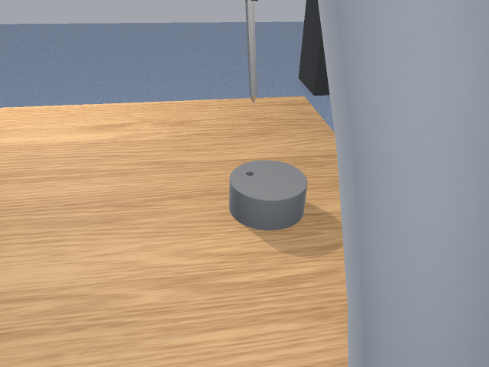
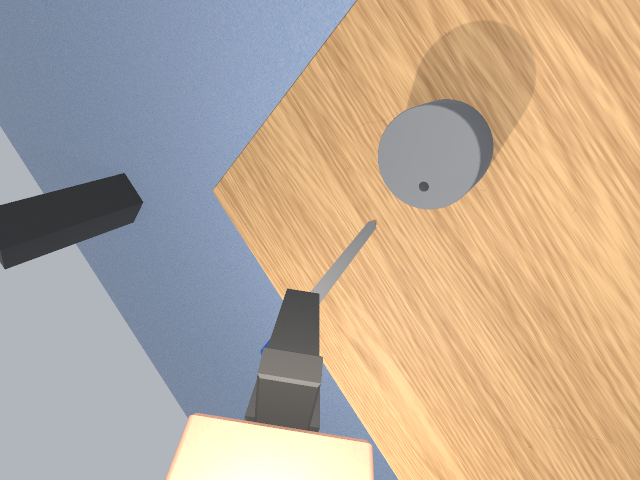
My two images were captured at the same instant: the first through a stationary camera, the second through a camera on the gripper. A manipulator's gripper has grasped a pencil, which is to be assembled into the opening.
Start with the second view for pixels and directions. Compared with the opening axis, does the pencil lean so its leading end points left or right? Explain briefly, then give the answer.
Leading end at (376, 219)
50 mm back along its center line: (352, 250)
If it were straight, that would be at (336, 248)
The difference has a component of 15.4 px right
At about 1.5 px/mm, that's 15.4 / 1.5 = 10.3 mm
Its rear end leans asin(10.3 / 50) = 12° that way, so its leading end points left
So: Left
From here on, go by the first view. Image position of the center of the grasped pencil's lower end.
(253, 104)
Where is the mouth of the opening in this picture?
(249, 173)
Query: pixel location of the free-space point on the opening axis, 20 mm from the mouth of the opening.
(250, 158)
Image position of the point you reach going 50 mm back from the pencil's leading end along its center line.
(252, 60)
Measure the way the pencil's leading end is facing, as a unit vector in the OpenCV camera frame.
[0.05, 0.73, 0.68]
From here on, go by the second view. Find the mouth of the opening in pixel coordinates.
(423, 186)
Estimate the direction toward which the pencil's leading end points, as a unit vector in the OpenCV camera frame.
[0.44, -0.41, 0.80]
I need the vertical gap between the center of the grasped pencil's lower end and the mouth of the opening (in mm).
83.8 mm
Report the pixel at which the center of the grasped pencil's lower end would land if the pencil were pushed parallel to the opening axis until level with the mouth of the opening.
(422, 186)
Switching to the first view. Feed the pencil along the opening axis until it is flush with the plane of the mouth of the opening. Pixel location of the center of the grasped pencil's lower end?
(250, 173)
